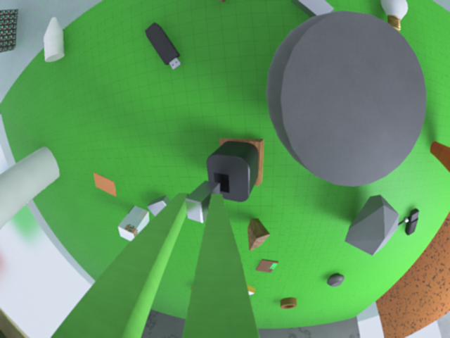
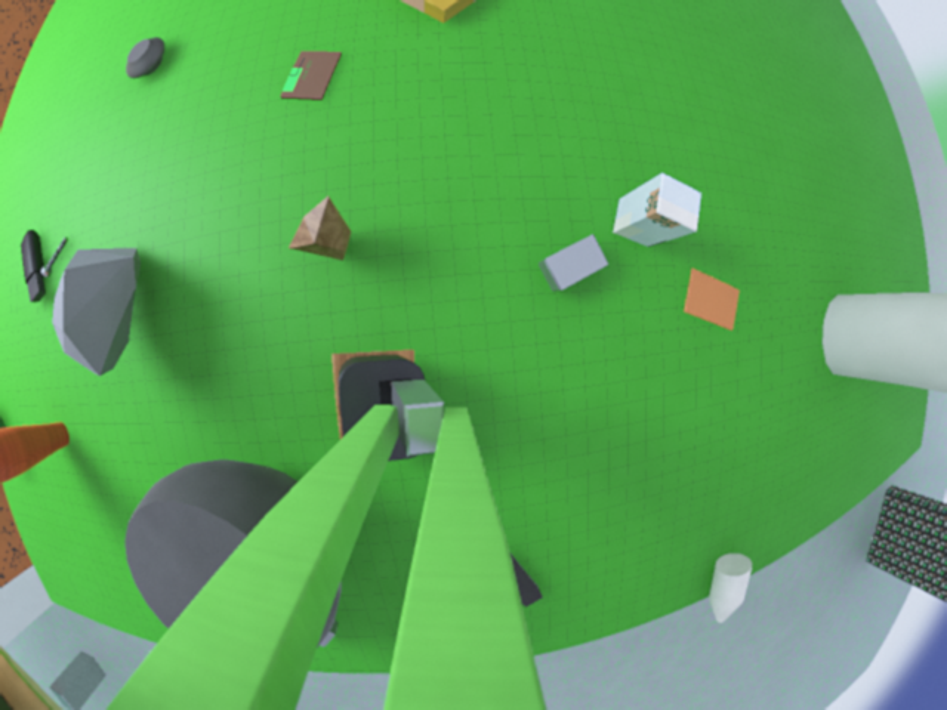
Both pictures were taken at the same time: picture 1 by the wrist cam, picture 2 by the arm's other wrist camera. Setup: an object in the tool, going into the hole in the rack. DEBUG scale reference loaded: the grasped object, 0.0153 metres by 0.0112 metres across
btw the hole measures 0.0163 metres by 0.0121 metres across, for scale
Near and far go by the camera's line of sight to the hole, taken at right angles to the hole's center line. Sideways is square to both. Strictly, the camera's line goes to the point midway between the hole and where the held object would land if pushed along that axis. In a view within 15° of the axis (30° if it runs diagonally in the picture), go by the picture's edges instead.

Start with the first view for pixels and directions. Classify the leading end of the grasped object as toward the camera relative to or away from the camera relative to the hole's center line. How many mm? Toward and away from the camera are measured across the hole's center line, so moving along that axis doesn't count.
Away, 2.8 mm

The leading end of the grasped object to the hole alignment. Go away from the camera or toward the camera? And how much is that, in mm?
Toward, 2.8 mm

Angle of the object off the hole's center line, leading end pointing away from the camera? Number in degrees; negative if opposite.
5

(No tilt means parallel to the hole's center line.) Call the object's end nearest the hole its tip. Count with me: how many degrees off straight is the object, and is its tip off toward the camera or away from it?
5 degrees, away from the camera.

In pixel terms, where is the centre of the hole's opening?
[221, 183]

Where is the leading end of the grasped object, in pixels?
[213, 190]

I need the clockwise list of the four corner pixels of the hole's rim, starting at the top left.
[213, 172], [228, 174], [229, 193], [215, 190]

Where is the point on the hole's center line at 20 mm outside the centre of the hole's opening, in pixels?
[209, 198]

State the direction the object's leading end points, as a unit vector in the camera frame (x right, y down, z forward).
[0.35, -0.33, 0.88]

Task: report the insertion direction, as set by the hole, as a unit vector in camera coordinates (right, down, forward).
[0.35, -0.43, 0.83]

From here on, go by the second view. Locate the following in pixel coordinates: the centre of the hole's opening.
[396, 401]

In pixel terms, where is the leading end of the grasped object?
[408, 401]

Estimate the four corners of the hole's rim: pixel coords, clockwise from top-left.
[378, 381], [411, 378], [414, 421], [382, 424]

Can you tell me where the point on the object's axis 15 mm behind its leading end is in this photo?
[416, 415]

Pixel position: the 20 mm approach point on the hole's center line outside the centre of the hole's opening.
[405, 413]

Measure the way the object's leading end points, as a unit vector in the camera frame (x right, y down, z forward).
[-0.37, -0.14, 0.92]

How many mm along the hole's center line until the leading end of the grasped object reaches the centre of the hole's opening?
9.3 mm

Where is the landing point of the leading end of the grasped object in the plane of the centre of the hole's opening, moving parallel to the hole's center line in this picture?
[403, 397]

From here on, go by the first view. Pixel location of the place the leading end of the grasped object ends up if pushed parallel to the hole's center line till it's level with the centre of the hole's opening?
[218, 183]

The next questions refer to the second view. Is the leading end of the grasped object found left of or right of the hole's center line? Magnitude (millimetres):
Right, 2.8 mm

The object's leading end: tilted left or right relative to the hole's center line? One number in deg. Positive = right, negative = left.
0

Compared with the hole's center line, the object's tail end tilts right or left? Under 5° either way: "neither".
neither
